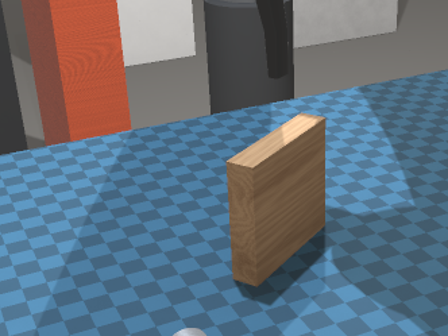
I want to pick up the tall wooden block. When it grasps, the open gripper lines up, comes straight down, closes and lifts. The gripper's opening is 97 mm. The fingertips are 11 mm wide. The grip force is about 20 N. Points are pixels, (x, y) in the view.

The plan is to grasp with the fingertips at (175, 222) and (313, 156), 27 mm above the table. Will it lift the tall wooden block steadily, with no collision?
No.
